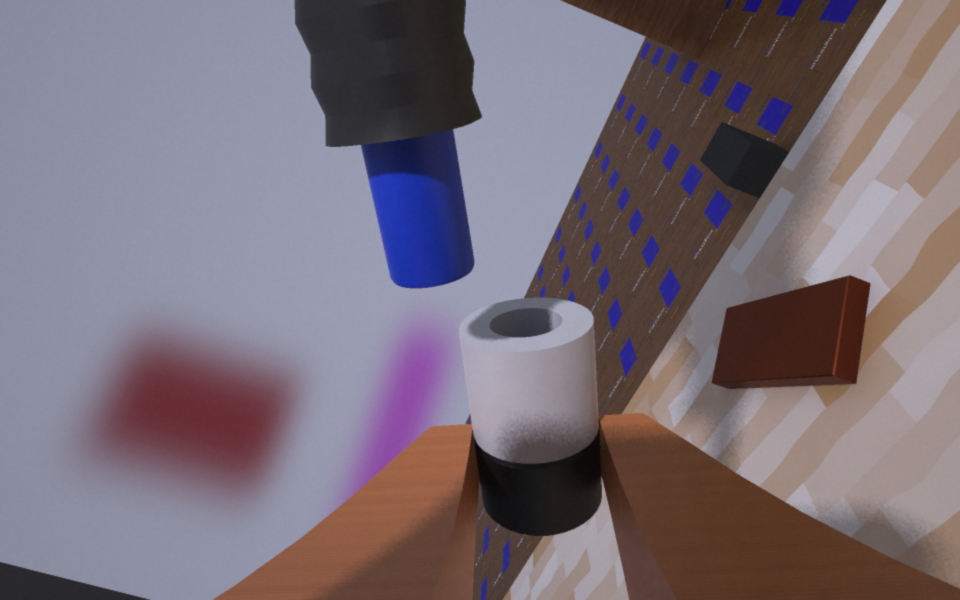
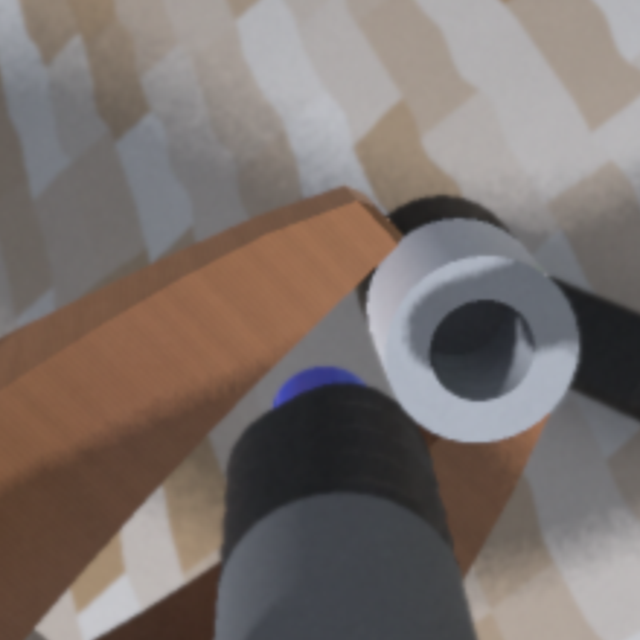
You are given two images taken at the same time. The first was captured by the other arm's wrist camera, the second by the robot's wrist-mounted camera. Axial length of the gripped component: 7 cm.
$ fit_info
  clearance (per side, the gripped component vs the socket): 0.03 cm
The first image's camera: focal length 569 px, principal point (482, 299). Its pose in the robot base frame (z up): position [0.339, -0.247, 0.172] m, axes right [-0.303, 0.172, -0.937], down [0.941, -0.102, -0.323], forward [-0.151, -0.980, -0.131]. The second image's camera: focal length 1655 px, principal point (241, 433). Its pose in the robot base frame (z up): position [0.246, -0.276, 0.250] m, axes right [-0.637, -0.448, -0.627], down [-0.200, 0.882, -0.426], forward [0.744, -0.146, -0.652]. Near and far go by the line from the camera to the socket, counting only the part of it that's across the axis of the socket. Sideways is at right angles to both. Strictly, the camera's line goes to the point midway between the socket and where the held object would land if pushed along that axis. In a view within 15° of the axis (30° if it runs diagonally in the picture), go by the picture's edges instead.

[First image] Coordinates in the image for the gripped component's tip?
(433, 272)

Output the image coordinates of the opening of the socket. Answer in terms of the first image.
(525, 321)

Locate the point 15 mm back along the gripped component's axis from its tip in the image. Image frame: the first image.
(399, 95)

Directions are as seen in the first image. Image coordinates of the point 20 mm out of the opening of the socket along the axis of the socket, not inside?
(508, 136)

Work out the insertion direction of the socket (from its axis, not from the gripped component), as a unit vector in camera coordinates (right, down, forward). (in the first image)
[0.11, 0.93, 0.35]

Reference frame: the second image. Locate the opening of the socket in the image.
(482, 351)

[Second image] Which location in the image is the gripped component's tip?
(324, 415)

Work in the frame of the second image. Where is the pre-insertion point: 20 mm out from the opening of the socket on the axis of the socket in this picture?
(534, 438)

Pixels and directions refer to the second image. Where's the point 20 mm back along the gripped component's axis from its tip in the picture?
(333, 524)

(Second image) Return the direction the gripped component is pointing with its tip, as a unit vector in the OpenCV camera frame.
[0.02, -0.34, 0.94]

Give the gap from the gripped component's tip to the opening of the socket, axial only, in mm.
10.0

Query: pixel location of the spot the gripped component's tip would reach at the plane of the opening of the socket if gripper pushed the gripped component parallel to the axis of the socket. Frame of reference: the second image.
(313, 373)

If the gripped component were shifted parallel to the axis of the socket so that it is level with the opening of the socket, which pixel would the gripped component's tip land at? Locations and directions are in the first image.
(448, 372)

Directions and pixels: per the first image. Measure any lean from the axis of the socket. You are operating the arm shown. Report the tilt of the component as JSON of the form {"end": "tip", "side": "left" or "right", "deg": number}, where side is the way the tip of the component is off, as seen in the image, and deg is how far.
{"end": "tip", "side": "right", "deg": 2}

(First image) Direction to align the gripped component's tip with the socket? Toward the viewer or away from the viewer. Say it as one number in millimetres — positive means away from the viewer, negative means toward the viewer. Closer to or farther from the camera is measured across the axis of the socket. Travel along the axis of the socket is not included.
9.9

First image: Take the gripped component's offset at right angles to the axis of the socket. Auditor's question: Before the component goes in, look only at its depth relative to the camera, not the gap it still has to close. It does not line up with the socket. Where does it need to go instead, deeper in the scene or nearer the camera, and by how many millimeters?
Deeper in the scene, 9.9 mm

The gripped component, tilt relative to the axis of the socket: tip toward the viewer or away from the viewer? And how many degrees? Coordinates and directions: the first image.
2° away
